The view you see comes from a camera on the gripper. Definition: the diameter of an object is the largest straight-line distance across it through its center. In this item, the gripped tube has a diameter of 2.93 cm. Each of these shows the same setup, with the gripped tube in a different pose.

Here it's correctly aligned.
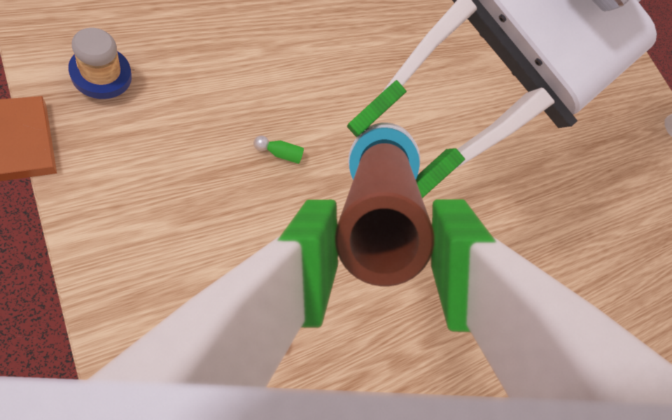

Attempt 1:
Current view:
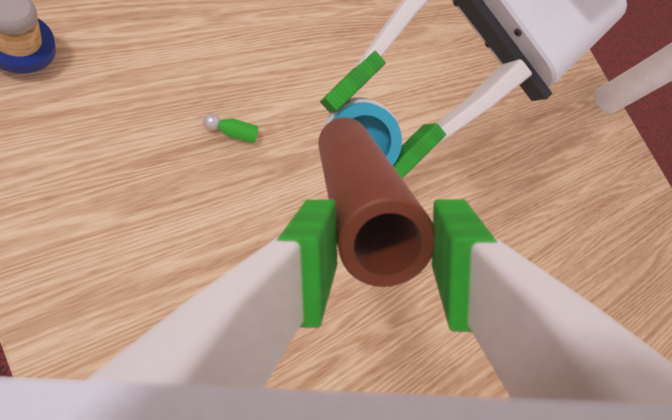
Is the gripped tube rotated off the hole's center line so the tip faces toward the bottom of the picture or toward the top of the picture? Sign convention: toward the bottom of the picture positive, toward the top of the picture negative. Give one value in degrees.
-4
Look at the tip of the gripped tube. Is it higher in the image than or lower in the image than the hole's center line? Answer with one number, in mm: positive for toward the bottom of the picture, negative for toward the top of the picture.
0
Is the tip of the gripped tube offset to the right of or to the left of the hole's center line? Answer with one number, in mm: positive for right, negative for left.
-12
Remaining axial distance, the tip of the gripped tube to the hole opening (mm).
Unclear when looking along the axis: probably 0 to 9 mm. A side view would help.

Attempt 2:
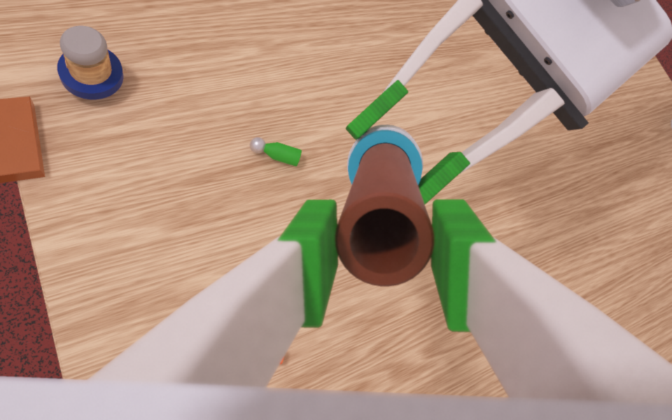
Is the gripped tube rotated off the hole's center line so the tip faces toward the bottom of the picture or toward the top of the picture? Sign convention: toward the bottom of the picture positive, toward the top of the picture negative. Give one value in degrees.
0
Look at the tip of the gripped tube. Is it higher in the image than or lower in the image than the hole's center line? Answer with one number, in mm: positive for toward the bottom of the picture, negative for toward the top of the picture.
0
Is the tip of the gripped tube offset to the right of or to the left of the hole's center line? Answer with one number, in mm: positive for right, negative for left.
0
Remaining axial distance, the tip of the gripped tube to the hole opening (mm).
Unclear when looking along the axis: probably 0 to 9 mm. A side view would help.

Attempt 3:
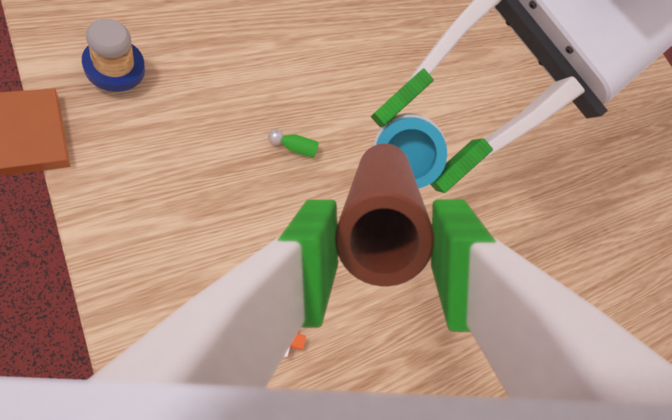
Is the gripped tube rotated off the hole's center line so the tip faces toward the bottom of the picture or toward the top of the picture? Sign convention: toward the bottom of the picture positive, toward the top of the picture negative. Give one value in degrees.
0
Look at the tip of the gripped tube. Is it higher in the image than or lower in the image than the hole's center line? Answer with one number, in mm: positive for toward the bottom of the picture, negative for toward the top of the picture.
7
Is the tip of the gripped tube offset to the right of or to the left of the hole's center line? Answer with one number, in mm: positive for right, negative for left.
-16
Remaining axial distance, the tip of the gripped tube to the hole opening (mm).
Unclear when looking along the axis: probably 0 to 21 mm. A side view would help.

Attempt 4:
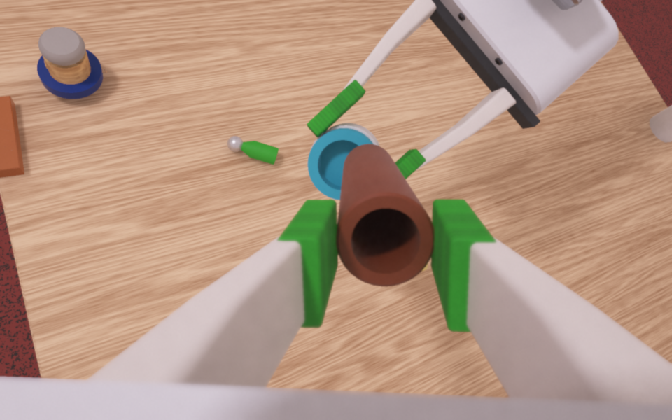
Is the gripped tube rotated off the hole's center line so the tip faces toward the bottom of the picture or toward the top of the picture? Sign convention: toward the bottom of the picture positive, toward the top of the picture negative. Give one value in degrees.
0
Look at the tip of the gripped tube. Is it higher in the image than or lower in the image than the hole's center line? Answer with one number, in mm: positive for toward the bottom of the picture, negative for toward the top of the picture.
0
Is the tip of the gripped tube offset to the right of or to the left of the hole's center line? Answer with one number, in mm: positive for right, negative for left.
16
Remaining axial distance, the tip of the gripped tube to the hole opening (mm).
Unclear when looking along the axis: probably 0 to 17 mm. A side view would help.

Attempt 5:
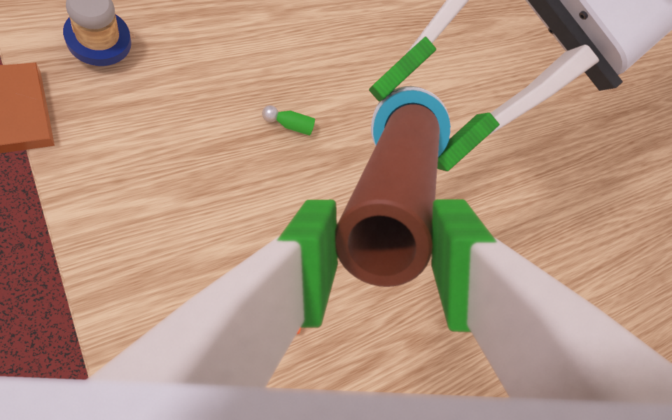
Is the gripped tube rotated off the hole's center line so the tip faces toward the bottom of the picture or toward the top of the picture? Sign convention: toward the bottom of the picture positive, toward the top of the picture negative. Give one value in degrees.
-7
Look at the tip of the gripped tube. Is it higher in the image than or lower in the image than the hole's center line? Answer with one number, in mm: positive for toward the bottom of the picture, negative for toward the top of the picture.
0
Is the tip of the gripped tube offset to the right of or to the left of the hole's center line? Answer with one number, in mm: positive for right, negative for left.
0
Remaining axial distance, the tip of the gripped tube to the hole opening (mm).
Unclear when looking along the axis: probably 0 to 9 mm. A side view would help.

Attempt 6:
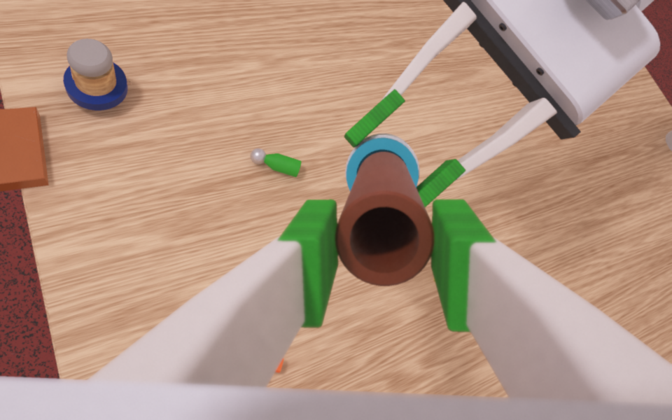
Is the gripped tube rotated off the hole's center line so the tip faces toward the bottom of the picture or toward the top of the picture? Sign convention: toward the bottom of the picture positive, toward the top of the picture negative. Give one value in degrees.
0
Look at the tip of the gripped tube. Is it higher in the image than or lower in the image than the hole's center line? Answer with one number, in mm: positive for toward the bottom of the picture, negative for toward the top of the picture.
0
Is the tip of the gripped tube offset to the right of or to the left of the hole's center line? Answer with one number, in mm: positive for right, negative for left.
1
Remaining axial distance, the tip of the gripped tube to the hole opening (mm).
Unclear when looking along the axis: probably 0 to 14 mm. A side view would help.

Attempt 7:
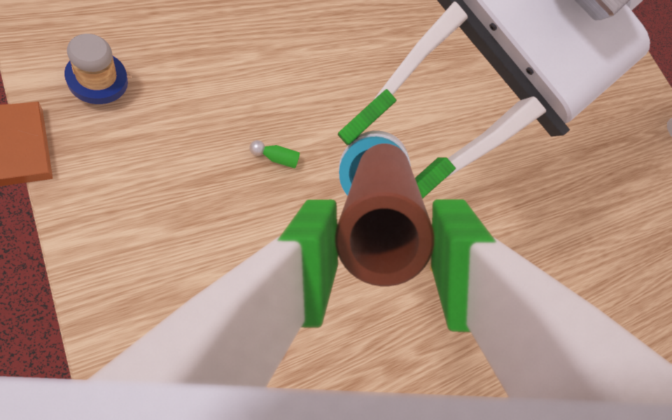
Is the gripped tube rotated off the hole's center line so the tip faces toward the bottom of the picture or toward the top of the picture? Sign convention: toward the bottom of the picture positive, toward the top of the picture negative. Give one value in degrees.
0
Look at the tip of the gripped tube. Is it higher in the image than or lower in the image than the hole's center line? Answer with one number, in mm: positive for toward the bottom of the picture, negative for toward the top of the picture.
-5
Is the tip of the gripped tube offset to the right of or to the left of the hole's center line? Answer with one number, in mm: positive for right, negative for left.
6
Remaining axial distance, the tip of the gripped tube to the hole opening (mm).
Unclear when looking along the axis: probably 0 to 21 mm. A side view would help.
